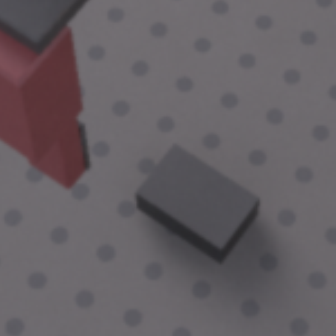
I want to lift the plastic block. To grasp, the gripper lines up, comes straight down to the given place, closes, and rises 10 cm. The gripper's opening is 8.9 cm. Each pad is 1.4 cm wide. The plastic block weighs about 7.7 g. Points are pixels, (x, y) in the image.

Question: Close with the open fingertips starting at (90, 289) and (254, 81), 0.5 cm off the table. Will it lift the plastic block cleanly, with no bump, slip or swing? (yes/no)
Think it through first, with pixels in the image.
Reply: Way in: clear.
The fingers overlap it by 0.8 cm from their tips.
Width at the pads: 2.0 cm
Once gripped, the pads press on it head-on.
Weight: about 7.7 g
Center of mass: (197, 203), 1.2 cm horizontally from the middle of where it's gripped
The pads can hold that.
Answer: yes
